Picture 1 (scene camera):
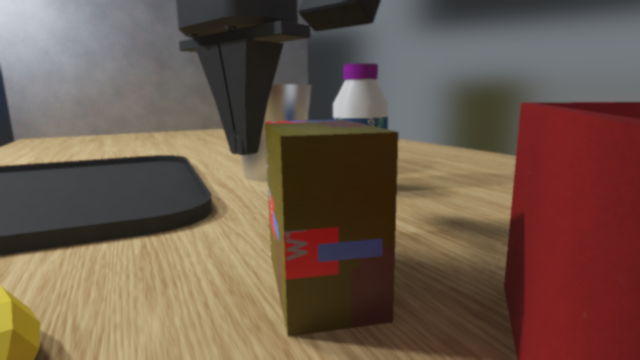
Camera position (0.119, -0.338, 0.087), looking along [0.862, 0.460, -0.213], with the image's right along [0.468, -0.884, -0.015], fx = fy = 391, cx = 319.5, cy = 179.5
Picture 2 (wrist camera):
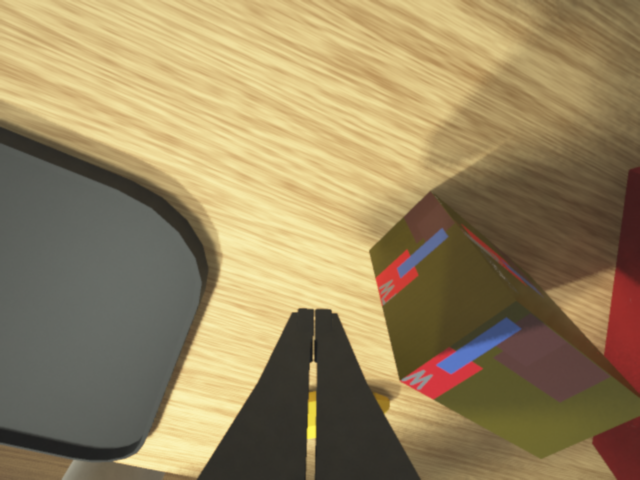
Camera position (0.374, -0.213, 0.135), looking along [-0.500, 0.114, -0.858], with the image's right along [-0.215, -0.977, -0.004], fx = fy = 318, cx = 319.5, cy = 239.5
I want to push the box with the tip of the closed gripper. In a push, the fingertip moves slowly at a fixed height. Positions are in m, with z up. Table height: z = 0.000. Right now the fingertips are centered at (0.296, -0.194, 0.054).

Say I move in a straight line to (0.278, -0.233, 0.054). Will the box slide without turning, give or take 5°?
Yes

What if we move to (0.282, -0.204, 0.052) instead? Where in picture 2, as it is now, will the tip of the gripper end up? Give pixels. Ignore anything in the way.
(348, 337)

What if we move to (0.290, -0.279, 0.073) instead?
(616, 334)

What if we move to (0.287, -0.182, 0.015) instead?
(296, 276)
